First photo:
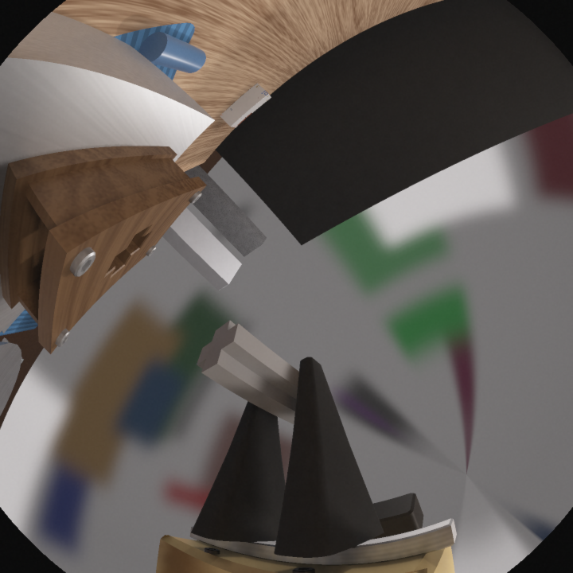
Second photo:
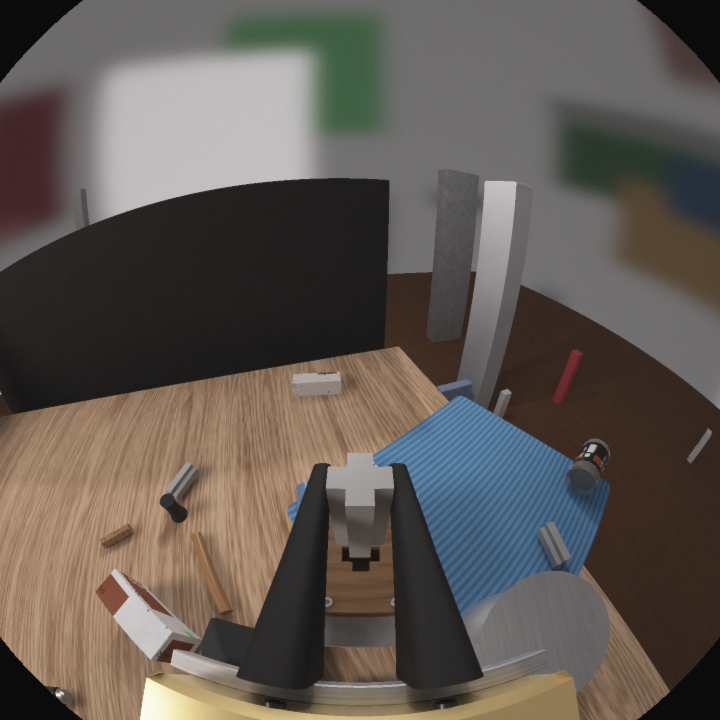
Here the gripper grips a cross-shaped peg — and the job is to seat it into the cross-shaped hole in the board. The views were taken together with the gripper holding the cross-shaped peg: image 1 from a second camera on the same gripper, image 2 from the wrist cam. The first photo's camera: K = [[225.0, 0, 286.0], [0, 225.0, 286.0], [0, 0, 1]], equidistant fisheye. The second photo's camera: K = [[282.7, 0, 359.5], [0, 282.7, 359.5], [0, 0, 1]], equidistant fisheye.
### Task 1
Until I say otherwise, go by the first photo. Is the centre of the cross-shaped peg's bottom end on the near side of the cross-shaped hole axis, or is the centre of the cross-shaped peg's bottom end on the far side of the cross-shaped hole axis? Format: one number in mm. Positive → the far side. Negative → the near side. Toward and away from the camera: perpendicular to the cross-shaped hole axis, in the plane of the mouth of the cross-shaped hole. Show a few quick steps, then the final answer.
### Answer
The first photo: tip at x=216, y=345, cross-shaped hole at x=129, y=252
The second photo: tip at x=359, y=536, cross-shaped hole at x=361, y=554
Let g be the gap along the axis, d the offset away from the first photo's camera, and s the offset downward in the first photo
s ≈ 3.9 mm
In the first photo it looks 41.6 mm out along the axis: 0.98 g + 0.19 d = 41.6
In the second photo it looks -0.6 mm across the axis (right is positive): 0.69 d + 0.72 s = -0.6
Solving: g = 43.4 mm, d = -4.9 mm
Answer: -4.9
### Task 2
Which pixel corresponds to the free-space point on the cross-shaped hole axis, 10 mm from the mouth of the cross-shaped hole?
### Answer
x=149, y=272
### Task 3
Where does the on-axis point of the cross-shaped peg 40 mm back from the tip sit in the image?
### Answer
x=288, y=394
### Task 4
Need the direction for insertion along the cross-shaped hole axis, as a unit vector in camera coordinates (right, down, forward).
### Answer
[-0.63, -0.66, -0.40]
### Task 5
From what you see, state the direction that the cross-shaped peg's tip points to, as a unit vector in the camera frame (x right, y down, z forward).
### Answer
[-0.63, -0.66, -0.40]
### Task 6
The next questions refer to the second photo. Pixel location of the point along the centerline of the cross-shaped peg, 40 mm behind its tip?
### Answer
x=359, y=491
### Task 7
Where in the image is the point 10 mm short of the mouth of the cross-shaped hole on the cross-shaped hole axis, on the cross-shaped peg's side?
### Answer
x=361, y=548
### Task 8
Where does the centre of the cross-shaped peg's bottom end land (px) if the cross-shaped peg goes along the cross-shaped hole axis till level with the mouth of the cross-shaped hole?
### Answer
x=359, y=564
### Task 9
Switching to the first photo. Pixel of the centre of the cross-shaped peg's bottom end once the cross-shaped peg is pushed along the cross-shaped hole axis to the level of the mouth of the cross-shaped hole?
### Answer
x=119, y=259
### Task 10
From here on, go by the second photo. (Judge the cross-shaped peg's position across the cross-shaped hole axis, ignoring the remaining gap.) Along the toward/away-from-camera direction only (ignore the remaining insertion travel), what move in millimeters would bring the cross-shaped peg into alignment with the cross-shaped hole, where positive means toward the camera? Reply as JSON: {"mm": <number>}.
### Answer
{"mm": -6.4}
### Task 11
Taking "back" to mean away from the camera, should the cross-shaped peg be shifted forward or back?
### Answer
back
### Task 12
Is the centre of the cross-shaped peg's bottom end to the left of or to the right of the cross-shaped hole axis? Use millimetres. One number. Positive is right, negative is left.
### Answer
-0.6
